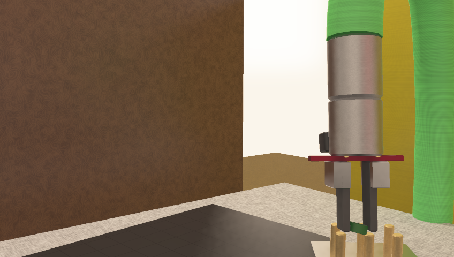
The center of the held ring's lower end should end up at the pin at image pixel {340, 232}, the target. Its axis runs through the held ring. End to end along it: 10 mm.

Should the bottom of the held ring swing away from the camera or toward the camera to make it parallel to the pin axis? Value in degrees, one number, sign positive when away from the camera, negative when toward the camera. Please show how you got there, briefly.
If it were straight, the held ring would be seen about 71° from end-on
It's seen about 86° from end-on
Its upper end leans 86 - 71 = 15° away from the camera, so its bottom points toward the camera
So: 15
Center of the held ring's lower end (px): [356, 232]
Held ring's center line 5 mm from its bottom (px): [357, 227]
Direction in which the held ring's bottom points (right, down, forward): [-0.23, 0.97, -0.09]
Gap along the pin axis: 11.9 mm
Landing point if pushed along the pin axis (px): [355, 242]
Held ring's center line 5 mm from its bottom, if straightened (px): [356, 227]
